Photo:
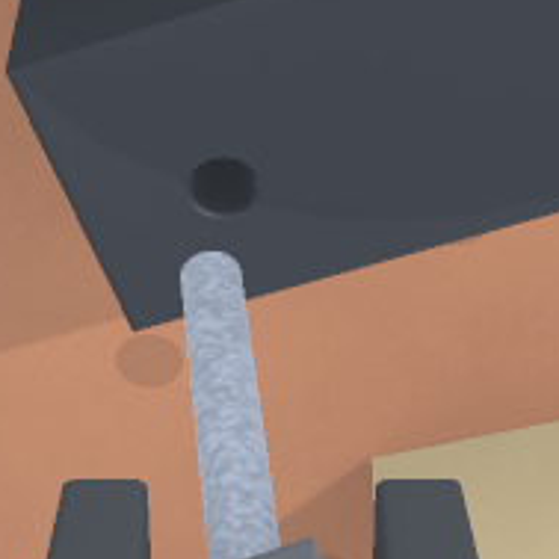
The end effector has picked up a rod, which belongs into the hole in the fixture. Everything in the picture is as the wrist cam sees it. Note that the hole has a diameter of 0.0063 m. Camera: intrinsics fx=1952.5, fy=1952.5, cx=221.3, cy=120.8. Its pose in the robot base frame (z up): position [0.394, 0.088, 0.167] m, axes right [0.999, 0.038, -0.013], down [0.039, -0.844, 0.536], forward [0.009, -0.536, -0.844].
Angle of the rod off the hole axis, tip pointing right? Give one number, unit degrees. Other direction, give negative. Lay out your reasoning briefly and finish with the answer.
Tip at (210, 275)
30 mm back along its center line: (241, 527)
If it were straight, that would be at (203, 529)
The difference has a component of 37.8 px right
At about 14.05 px/mm, that's 37.8 / 14.05 = 2.7 mm
Its tail end leans asin(2.7 / 30) = 5° that way, so its tip points left
Answer: -5
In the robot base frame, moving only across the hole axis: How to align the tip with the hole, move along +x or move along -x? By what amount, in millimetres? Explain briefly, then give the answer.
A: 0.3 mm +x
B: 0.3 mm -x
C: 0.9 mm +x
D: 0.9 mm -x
Move right ≈ 0.9 mm, along [1.00, 0.02, 0.00]
Move farther from the camera ≈ 1.1 mm, along [0.02, -1.00, 0.00]
x: 0.9 × 1.0 + 1.1 × 0.02 = 0.9 mm
Answer: C
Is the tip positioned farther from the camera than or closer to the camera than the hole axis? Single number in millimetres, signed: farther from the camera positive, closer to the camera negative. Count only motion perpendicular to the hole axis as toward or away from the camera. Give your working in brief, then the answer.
Tip at (210, 275), hole at (223, 188)
Gap along the axis ≈ 14.7 mm
Pushed straight in, it lands at (213, 177)
Its miss has a component of 10.1 px closer to the camera
Scale that way ≈ 9.13 px/mm
Offset = 10.1 / 9.13 = 1.1 mm
Answer: -1.1
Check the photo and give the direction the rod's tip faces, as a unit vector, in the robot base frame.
[-0.09, -0.01, -1.00]
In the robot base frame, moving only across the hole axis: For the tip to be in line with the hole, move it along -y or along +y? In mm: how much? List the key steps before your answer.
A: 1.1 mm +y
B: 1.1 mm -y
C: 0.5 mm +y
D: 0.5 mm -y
Move right ≈ 0.9 mm, along [1.00, 0.02, 0.00]
Move farther from the camera ≈ 1.1 mm, along [0.02, -1.00, 0.00]
y: 0.9 × 0.02 + 1.1 × -1.0 = -1.1 mm
Answer: B
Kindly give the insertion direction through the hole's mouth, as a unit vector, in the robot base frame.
[0.00, 0.00, -1.00]
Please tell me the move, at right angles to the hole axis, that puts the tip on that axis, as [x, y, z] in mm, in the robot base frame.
[0.9, -1.1, 0.0]
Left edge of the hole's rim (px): (189, 187)
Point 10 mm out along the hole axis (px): (222, 253)
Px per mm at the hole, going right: 11.0
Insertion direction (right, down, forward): [0.01, -0.54, 0.84]
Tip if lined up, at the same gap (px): (221, 286)
